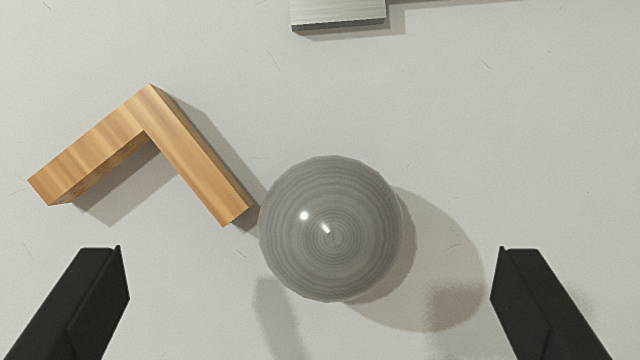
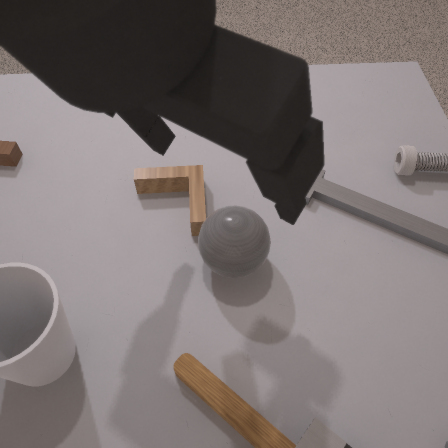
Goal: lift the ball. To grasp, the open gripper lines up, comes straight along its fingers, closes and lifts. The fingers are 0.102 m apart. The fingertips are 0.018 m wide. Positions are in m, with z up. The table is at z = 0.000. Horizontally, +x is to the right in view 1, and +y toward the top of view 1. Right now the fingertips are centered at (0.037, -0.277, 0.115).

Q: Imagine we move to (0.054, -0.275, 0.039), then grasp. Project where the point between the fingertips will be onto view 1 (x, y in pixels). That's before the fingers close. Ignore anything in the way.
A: (351, 232)

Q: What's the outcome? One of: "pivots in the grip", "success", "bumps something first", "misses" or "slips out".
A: success

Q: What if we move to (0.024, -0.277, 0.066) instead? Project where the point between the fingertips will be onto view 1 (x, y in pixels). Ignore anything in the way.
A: (274, 246)

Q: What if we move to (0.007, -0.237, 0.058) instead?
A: (230, 140)

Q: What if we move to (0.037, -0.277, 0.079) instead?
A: (311, 251)

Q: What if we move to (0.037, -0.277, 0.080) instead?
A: (311, 252)

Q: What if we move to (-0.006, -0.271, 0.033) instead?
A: (210, 220)

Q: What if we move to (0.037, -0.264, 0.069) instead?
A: (311, 211)

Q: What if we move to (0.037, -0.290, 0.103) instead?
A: (311, 308)
